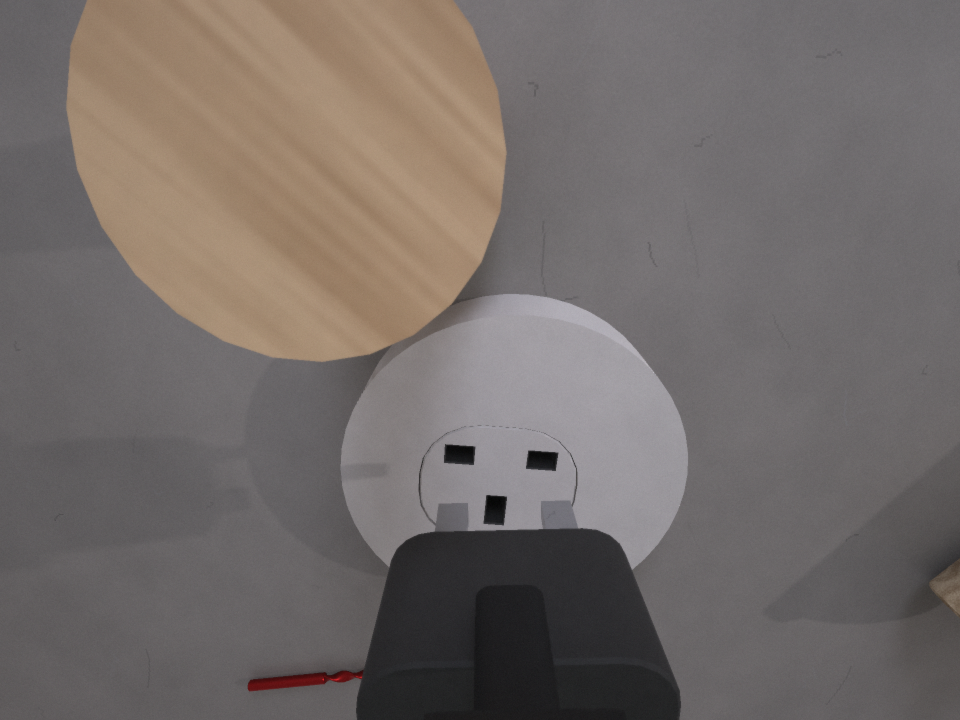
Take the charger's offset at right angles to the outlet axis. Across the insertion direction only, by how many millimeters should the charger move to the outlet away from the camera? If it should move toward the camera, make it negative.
+3 mm
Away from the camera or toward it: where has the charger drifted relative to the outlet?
Toward it
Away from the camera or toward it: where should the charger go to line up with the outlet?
Away from it
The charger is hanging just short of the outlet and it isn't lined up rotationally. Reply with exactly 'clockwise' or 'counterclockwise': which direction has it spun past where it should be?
counterclockwise
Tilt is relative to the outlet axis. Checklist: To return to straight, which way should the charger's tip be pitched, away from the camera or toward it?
The tip should be pitched 4° toward the camera.
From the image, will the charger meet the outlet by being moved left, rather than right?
Yes
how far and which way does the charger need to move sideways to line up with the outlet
1 mm left
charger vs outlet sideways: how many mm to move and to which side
1 mm, left
